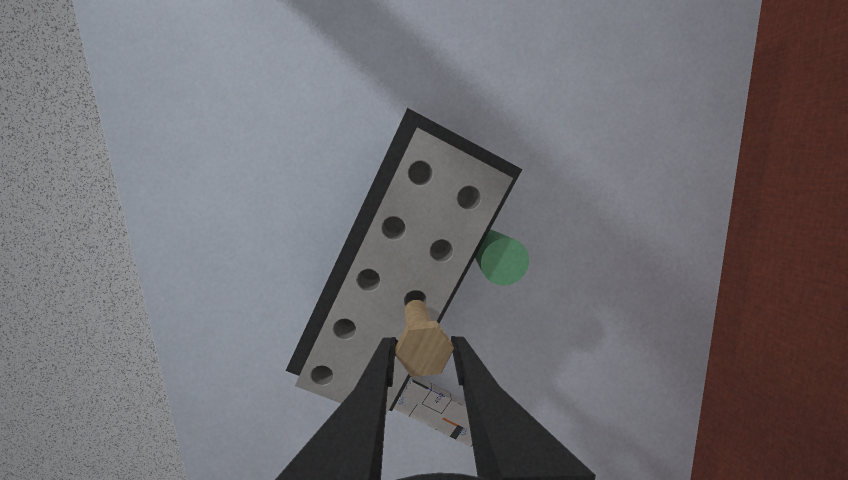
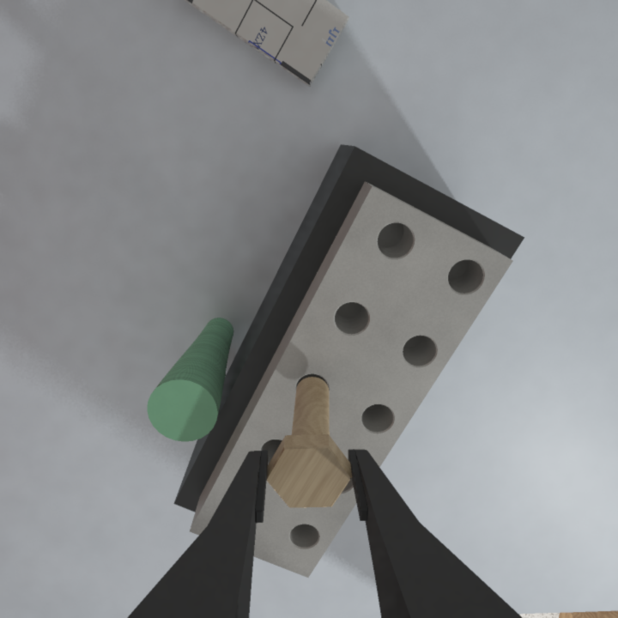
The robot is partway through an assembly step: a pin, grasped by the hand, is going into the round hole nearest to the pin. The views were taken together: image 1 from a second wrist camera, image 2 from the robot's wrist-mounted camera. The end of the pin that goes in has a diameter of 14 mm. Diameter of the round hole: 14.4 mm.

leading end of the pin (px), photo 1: (416, 310)
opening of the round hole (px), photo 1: (415, 301)
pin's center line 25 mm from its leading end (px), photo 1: (419, 326)
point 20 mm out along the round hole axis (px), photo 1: (417, 314)
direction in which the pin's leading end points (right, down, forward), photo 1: [-0.10, -0.16, 0.98]
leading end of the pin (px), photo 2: (312, 391)
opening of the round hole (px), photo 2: (312, 389)
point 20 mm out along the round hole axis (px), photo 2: (312, 412)
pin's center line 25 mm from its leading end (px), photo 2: (310, 425)
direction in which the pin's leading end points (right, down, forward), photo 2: [0.03, -0.37, 0.93]
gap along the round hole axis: 7.8 mm
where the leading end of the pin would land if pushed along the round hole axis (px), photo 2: (312, 382)
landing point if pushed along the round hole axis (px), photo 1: (415, 305)

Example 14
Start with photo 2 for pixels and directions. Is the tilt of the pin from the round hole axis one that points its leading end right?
yes

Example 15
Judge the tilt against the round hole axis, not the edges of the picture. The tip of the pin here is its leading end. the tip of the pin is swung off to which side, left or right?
right

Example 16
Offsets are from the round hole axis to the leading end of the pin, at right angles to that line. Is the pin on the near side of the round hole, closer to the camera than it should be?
Yes

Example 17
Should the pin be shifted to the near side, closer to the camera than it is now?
No

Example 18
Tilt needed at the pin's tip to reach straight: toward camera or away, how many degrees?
Away, 3°

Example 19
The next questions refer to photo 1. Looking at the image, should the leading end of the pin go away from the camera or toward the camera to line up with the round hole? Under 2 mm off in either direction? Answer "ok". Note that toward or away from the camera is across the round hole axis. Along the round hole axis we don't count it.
toward

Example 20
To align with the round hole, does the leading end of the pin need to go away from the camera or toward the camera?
toward
